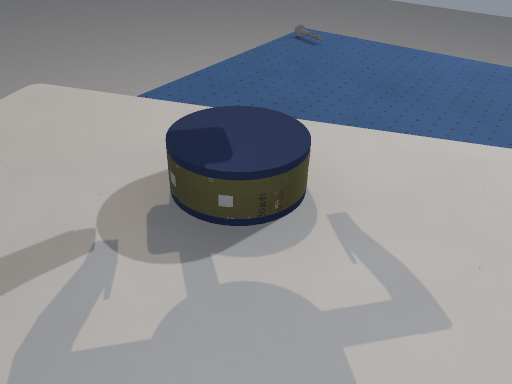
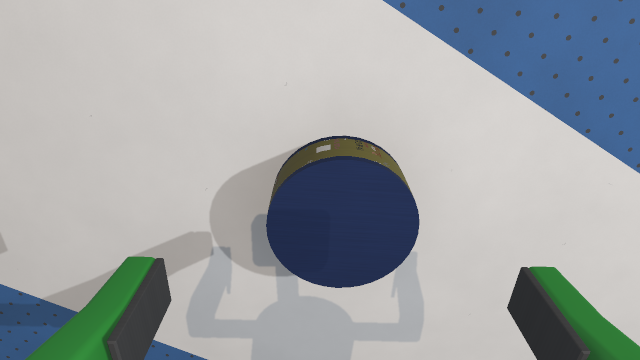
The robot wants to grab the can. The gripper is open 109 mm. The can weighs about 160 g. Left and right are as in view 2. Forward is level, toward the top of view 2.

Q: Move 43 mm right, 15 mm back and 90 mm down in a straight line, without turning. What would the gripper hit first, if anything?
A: The can
